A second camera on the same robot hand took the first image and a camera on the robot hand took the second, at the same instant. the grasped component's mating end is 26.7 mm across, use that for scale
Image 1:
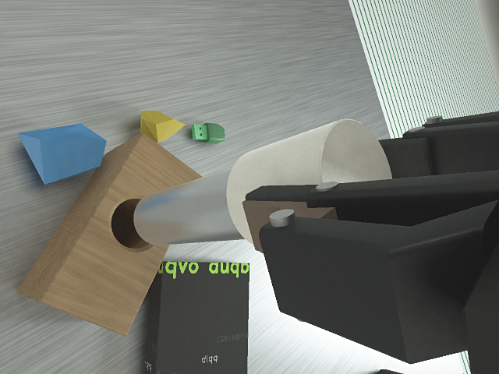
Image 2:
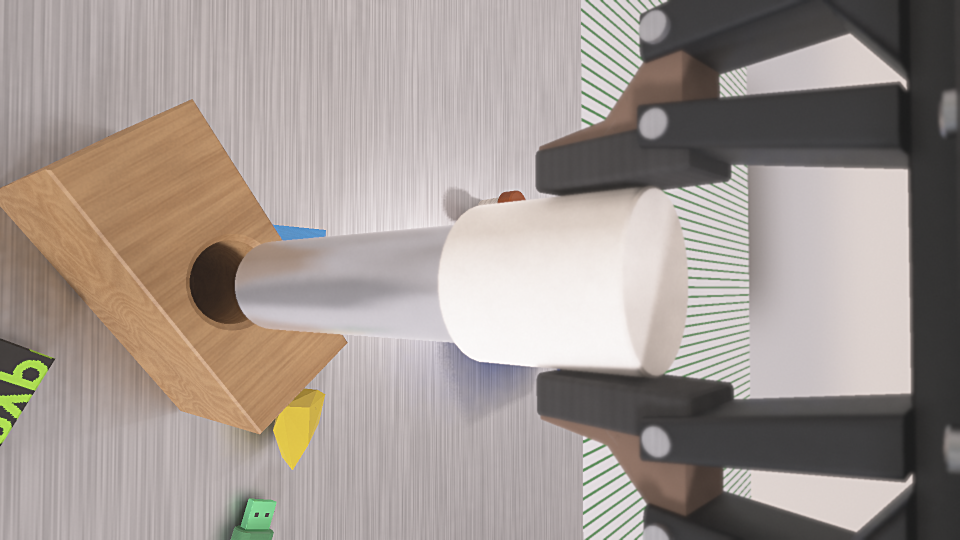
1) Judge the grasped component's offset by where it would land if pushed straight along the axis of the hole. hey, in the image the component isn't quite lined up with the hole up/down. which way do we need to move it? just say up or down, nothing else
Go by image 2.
up
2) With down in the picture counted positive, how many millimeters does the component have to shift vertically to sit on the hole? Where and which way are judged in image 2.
-1.2 mm
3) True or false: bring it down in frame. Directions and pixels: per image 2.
False
